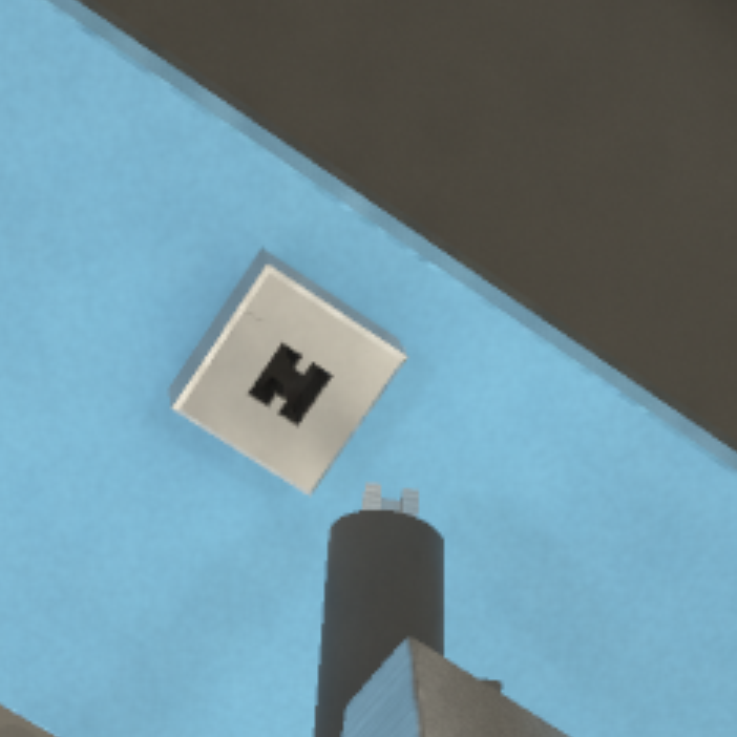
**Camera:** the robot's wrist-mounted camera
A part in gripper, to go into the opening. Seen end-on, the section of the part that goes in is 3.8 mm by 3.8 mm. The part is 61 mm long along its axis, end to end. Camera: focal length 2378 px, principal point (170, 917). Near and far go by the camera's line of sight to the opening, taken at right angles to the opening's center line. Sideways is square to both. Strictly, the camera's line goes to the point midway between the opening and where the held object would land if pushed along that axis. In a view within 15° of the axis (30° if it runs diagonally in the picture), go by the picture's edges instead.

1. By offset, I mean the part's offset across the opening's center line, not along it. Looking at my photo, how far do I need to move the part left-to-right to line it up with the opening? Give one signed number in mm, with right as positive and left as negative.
-3.5 mm
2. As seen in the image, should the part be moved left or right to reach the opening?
Left
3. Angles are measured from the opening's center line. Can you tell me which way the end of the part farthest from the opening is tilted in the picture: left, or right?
Left
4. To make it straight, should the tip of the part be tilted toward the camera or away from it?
The tip should be tilted 7° away from the camera.
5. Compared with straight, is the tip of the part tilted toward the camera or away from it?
The tip is tilted 7° toward the camera.
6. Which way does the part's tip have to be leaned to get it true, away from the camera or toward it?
Away
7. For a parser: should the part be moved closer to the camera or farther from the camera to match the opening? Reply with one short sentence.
It should be moved closer to the camera.
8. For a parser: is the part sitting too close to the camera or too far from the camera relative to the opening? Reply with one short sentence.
It is too far from the camera.
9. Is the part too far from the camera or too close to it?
Too far from the camera, by 8.9 mm.
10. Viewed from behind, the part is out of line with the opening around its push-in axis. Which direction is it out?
Counterclockwise
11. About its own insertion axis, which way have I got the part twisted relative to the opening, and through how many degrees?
Counterclockwise, through 26 degrees.
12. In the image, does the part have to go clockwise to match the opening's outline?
Yes.
